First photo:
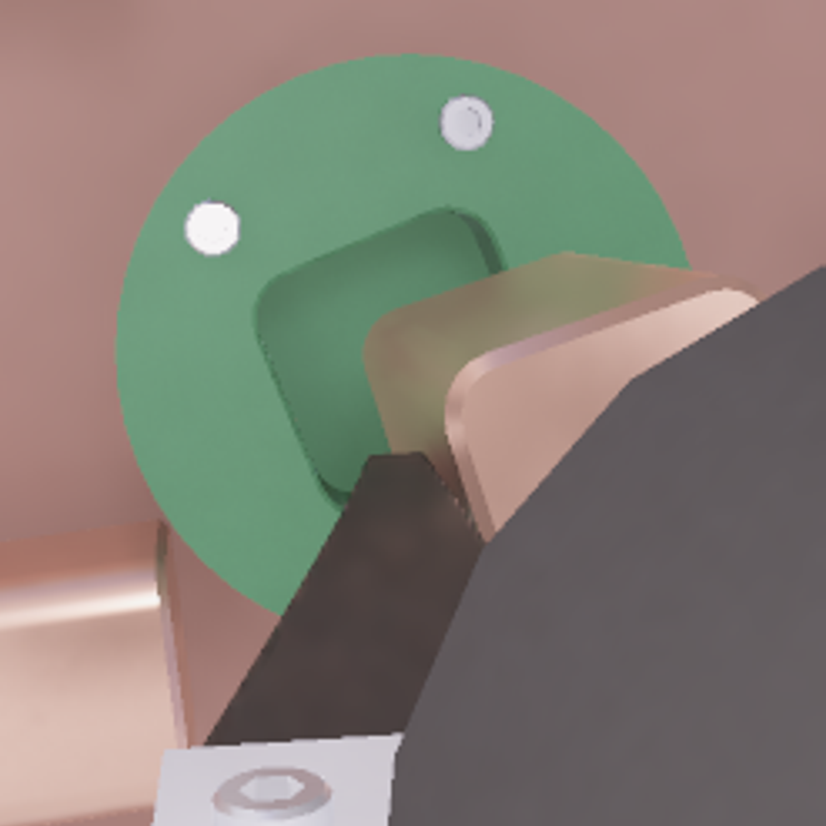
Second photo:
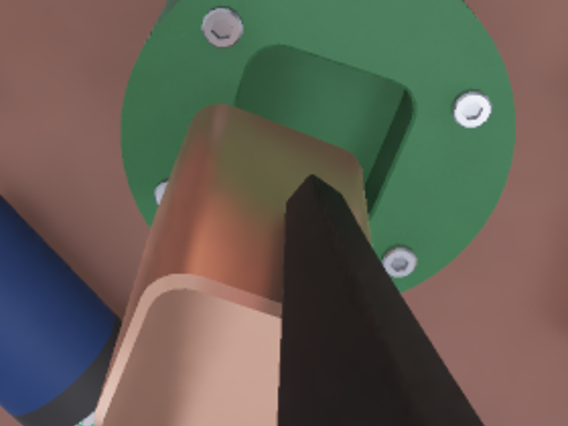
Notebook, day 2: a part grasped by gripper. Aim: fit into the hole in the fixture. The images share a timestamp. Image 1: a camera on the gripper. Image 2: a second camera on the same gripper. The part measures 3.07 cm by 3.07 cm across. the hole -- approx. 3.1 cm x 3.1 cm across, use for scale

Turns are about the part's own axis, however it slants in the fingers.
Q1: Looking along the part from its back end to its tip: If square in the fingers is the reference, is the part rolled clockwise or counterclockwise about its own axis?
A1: Counterclockwise
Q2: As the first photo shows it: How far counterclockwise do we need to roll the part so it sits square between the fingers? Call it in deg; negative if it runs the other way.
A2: -14.9
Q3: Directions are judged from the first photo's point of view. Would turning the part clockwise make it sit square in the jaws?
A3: Yes
